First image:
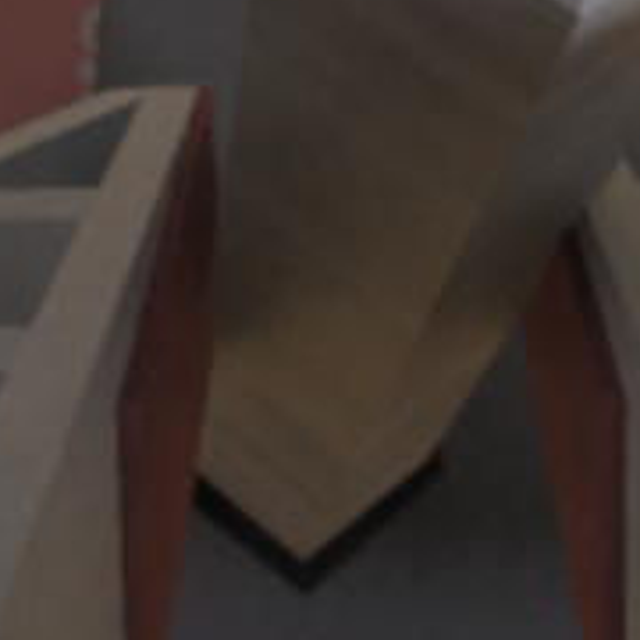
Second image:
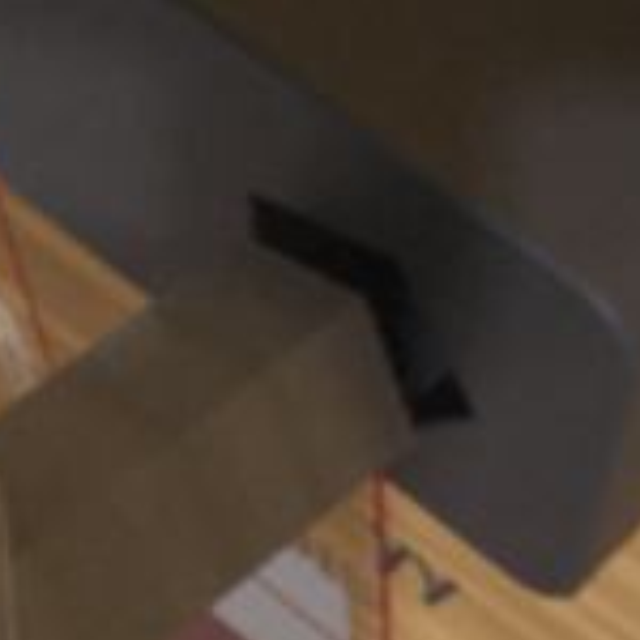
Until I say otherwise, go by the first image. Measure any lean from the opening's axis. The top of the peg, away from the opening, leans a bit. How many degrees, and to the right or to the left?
8° to the right
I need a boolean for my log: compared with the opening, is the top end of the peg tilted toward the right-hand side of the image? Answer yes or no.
yes
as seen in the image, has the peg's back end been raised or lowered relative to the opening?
it's been raised.
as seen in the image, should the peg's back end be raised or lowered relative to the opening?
it should be lowered.
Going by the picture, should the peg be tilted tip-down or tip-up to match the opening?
tip-up
